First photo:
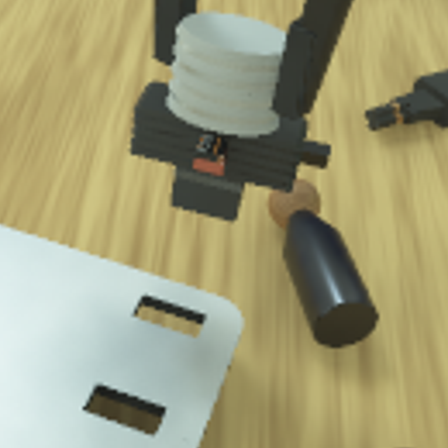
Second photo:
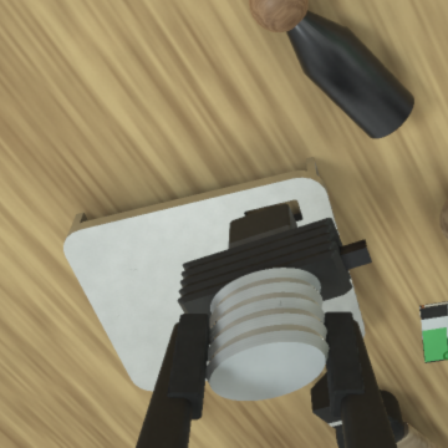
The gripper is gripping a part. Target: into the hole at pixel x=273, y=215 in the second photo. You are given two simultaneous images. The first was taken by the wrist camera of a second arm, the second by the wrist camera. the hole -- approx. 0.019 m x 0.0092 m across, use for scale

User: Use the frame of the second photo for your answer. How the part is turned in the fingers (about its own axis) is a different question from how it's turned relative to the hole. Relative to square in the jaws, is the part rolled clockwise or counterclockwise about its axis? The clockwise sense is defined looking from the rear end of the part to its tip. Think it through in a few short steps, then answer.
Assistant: Across its tip, its midline runs from (235,231) to (291,213)
Square in the fingers, that would run from (233,222) to (292,221)
So it's rolled about 20° counterclockwise
Final answer: counterclockwise
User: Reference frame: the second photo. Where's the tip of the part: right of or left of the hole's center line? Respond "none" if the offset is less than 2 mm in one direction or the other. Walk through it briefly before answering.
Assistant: Tip at (263,222), hole at (273,215)
Gap along the axis ≈ 26.6 mm
Pushed straight in, it lands at (262,173)
Its miss has a component of 9.8 px left
Scale that way ≈ 2.96 px/mm
Offset = 9.8 / 2.96 = 3.3 mm
Final answer: left
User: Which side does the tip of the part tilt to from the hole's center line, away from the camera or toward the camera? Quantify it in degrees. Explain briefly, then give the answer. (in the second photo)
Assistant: If it were straight, the part would be seen about 37° from end-on
It's seen about 37° from end-on
Its rear end leans 37 - 37 = 0°
Final answer: 0°
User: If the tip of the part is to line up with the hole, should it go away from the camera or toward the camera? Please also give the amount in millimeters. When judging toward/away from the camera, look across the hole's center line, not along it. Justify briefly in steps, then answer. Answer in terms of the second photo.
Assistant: The second photo: tip at (263,222), hole at (273,215)
The first photo: tip at (205,205), hole at (169,315)
Let g be the gap along the axis, d the offset away from the second photo's camera, and s the offset to the right in the second photo
s ≈ -3.3 mm
In the second photo it looks 1.7 mm out along the axis: 0.59 g + 0.8 d + 0.01 s = 1.7
In the first photo it looks 30.7 mm out along the axis: 0.68 g - 0.65 d - 0.33 s = 30.7
Solving: g = 26.8 mm, d = -17.6 mm
Final answer: 17.6 mm away
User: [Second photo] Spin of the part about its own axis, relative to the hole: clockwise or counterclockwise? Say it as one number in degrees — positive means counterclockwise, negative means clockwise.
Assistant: 5
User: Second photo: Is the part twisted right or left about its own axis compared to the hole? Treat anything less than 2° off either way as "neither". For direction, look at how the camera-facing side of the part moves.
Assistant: left
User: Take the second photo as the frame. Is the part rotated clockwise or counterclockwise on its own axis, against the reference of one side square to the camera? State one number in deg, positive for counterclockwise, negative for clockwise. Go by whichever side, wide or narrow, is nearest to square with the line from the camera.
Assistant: 19
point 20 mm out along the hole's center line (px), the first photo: (178,263)
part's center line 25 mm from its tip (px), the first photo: (219,131)
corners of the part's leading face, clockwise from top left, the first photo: (177,188), (239,203), (234,222), (170,206)
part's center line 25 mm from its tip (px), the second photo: (264,281)
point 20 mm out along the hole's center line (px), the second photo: (274,254)
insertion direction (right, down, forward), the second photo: [-0.04, -0.45, 0.89]
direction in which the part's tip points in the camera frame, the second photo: [-0.06, -0.46, 0.89]
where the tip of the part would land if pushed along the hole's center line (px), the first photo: (193,274)
